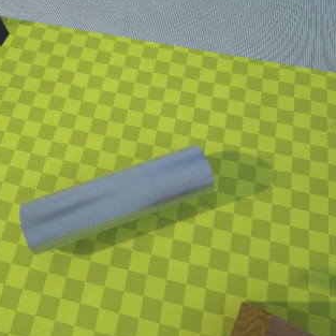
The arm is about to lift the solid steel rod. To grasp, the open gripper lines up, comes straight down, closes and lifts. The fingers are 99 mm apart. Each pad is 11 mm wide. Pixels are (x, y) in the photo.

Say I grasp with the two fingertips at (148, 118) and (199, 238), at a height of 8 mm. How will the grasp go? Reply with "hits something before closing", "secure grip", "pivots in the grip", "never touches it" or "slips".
pivots in the grip
